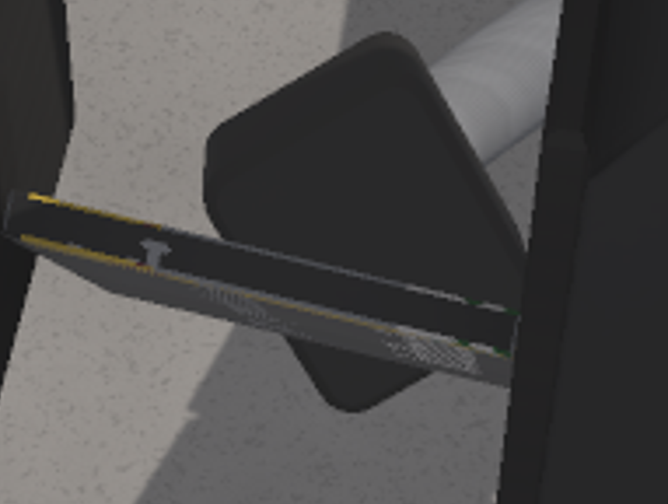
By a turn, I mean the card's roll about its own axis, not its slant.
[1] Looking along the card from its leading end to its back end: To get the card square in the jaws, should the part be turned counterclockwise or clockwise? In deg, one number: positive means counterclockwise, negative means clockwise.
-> -5.1
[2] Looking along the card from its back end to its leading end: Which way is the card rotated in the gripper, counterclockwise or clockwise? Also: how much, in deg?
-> 5.1 degrees clockwise
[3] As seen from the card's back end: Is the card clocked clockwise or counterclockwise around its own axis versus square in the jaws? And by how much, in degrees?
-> 5.1 degrees clockwise
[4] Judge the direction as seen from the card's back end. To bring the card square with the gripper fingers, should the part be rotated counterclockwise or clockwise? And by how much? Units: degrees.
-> 5.1 degrees counterclockwise
